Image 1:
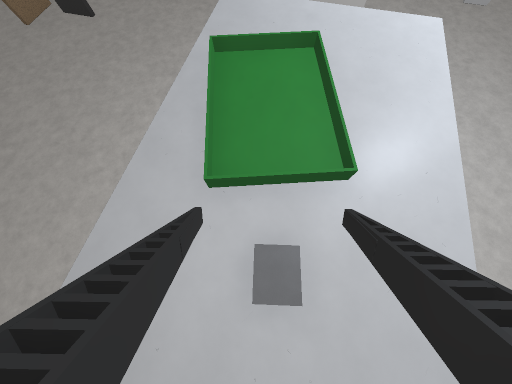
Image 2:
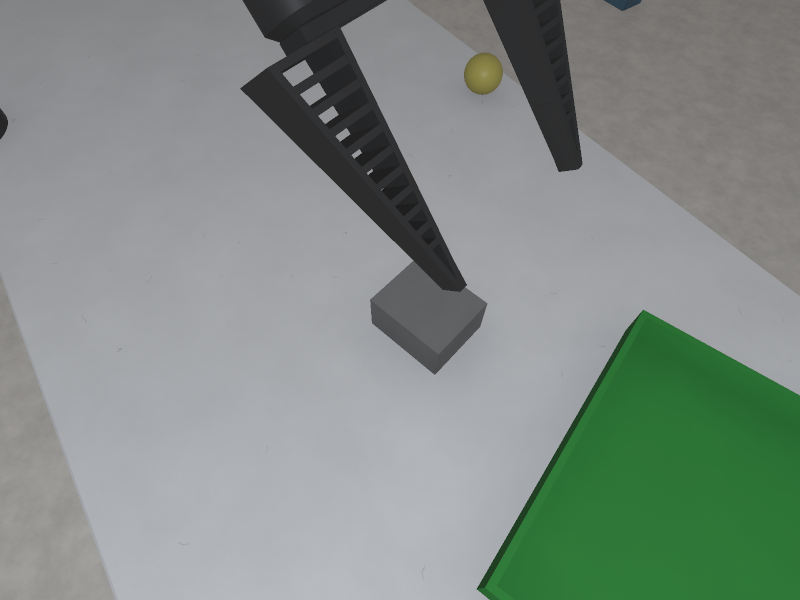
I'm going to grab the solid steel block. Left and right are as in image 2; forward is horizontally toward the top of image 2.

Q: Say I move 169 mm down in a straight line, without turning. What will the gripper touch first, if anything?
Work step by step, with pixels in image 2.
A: Path of the gripper's tip: (517, 223) to (472, 361)
Height above the table: 140 mm to -29 mm
After 136 mm, a finger hits the table at (427, 392).
Answer: The table
